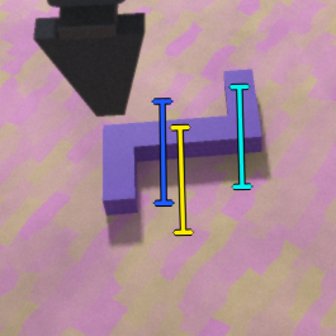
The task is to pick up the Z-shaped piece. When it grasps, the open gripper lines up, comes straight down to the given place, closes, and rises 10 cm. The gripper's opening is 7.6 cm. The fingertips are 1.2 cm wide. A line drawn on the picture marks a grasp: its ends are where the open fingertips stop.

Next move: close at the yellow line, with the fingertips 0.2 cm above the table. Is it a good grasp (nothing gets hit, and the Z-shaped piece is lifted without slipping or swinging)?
Yes
